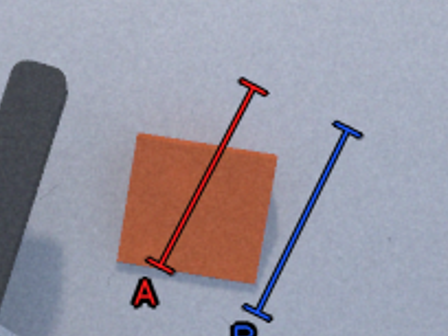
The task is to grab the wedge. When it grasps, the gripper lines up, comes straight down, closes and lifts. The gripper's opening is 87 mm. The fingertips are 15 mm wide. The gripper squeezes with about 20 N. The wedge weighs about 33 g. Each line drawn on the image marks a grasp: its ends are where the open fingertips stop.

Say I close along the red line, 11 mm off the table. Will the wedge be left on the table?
Yes.
